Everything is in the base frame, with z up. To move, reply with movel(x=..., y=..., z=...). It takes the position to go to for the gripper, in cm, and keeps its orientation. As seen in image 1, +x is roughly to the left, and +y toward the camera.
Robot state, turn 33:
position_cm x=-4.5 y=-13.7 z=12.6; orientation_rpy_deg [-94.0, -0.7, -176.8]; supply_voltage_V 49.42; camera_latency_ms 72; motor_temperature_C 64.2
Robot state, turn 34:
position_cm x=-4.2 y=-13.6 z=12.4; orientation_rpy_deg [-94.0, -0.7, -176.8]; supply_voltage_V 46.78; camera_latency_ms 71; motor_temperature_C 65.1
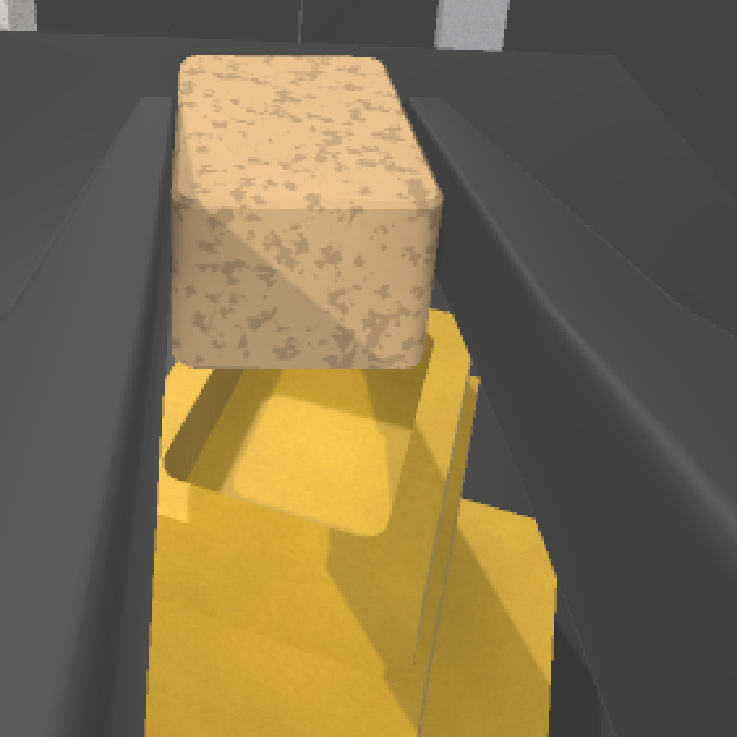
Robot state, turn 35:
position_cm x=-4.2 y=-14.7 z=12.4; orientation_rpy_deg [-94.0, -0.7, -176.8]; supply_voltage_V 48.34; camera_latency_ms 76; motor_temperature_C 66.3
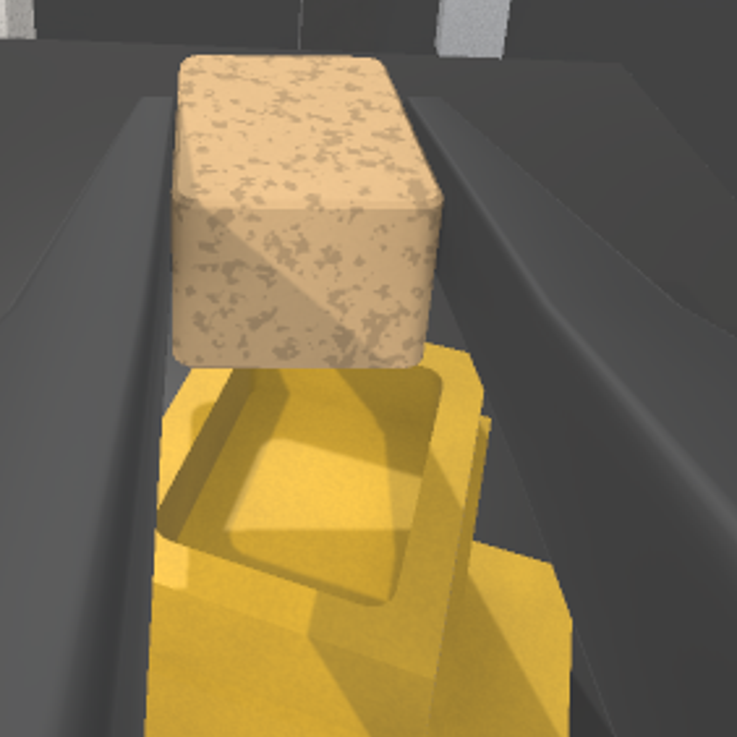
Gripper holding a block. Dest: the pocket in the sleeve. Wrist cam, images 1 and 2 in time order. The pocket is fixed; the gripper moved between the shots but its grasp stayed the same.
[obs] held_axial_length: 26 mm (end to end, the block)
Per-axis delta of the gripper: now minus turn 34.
x=0.0 y=-1.1 z=0.0
